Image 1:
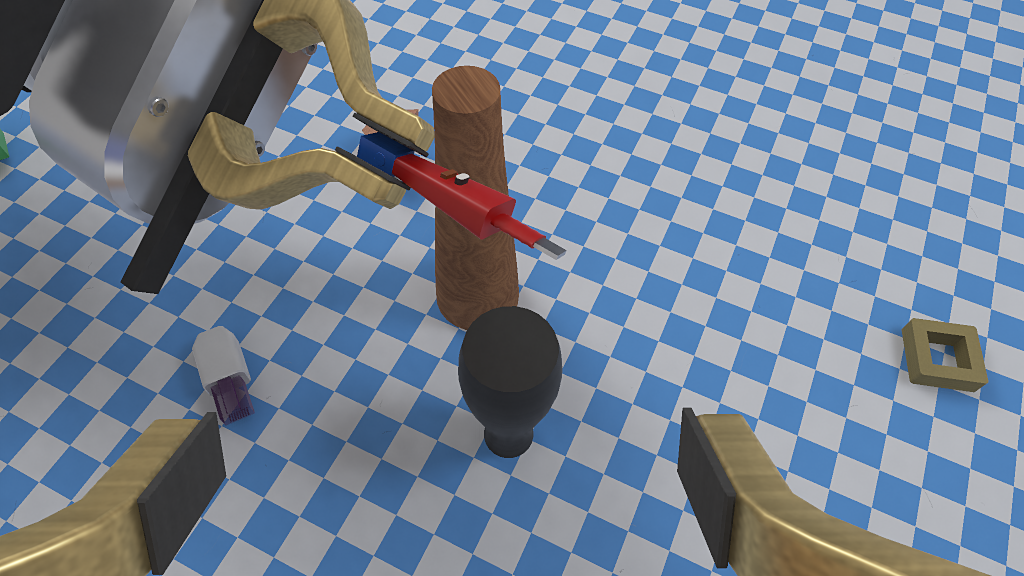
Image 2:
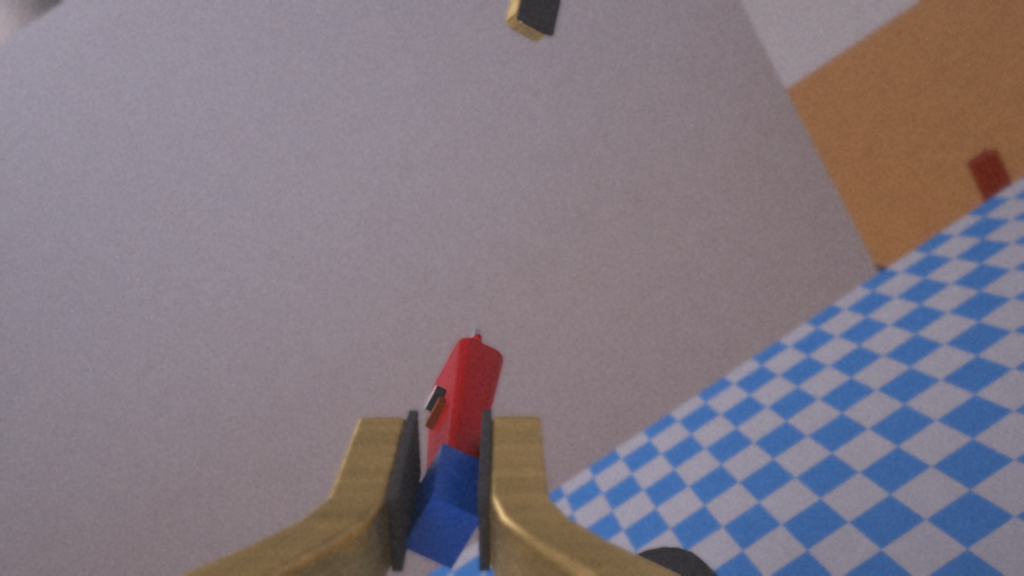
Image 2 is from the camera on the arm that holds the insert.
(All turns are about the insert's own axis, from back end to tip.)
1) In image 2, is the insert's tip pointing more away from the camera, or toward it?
away
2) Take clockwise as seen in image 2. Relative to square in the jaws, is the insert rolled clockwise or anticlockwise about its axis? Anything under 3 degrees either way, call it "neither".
clockwise
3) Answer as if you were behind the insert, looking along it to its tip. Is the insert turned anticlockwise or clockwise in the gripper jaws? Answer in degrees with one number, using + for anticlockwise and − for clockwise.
-28
